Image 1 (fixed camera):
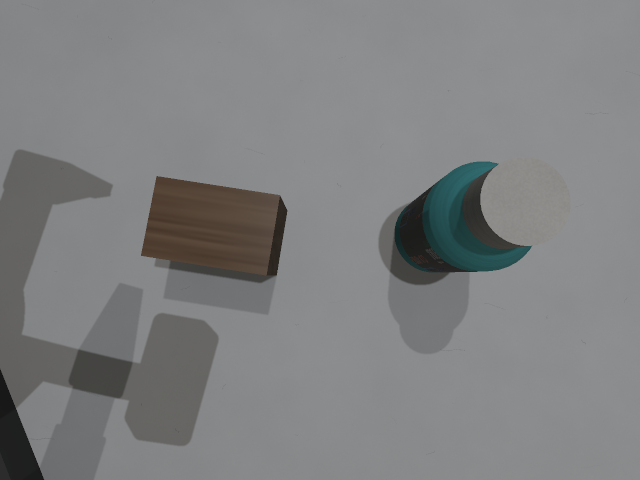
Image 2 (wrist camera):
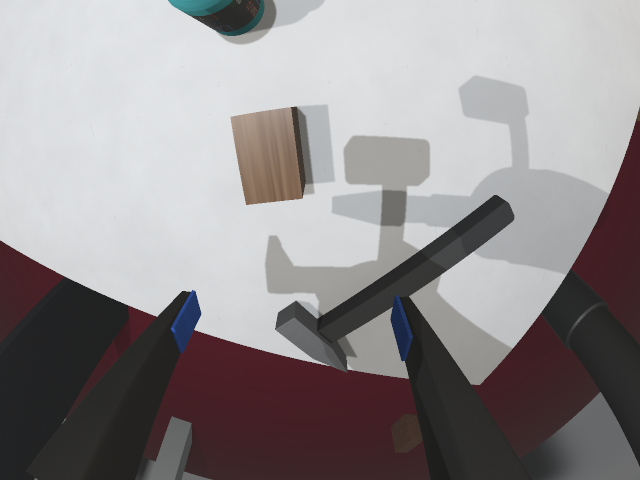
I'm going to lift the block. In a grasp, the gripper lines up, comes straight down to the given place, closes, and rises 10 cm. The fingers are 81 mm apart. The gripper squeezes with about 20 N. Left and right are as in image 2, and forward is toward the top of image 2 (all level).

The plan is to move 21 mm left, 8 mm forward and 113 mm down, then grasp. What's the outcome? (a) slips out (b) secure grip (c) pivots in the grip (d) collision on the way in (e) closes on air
a

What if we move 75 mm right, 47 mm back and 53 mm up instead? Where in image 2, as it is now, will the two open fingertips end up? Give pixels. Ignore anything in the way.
[379, 473] and [540, 436]

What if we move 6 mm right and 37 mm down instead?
[232, 258] and [388, 261]

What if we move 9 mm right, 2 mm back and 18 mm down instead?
[230, 283] and [403, 285]

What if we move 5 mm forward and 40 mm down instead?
[222, 248] and [377, 250]
